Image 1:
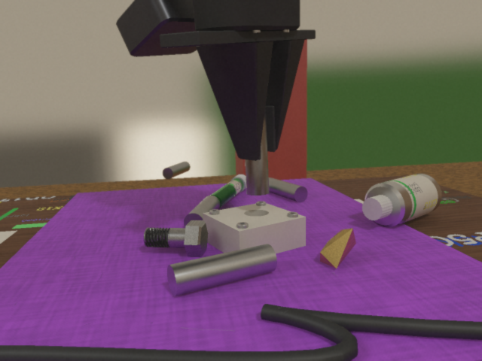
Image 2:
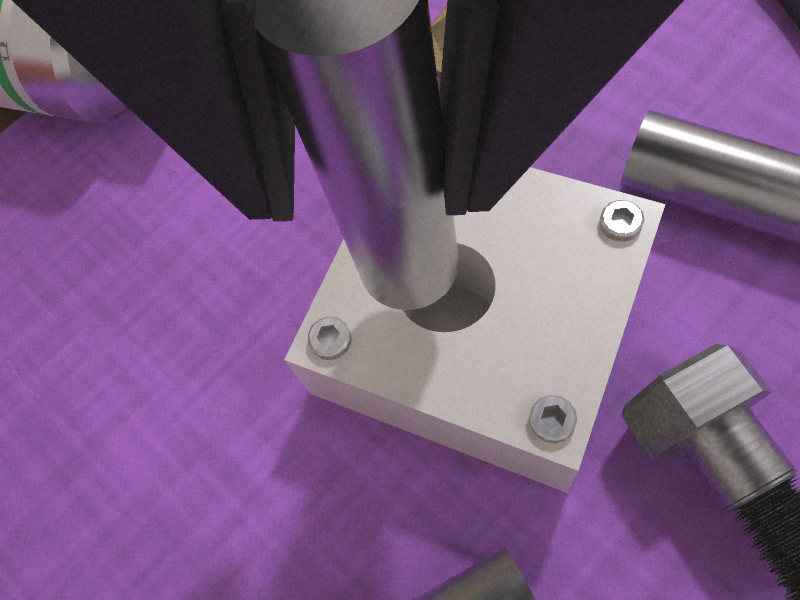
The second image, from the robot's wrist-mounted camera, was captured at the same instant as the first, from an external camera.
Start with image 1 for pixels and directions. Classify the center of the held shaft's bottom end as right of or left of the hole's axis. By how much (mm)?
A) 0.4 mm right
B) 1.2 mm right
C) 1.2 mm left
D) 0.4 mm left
B
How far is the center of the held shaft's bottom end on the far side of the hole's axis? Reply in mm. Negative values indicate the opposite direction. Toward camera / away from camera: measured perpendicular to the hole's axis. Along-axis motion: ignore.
4.6
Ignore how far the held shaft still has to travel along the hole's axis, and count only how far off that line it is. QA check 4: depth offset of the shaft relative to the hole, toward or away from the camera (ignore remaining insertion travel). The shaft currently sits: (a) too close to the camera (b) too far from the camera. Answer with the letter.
b
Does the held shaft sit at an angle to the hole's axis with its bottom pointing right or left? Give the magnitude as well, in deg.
1.5° right
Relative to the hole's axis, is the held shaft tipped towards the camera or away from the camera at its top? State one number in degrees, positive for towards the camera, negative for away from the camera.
-1.2
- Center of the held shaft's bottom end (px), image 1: [258, 193]
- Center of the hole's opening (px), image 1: [256, 212]
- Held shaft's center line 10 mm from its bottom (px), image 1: [257, 177]
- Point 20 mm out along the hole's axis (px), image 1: [255, 181]
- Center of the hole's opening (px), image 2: [445, 286]
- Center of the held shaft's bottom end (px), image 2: [408, 263]
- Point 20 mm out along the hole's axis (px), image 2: [435, 222]
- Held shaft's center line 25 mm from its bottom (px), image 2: [383, 169]
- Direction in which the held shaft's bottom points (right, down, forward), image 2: [0.12, 0.37, 0.92]
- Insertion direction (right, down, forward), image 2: [0.12, 0.40, 0.91]
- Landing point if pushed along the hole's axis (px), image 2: [416, 296]
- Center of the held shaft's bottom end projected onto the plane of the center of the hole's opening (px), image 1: [258, 210]
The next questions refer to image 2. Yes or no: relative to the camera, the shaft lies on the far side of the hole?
No
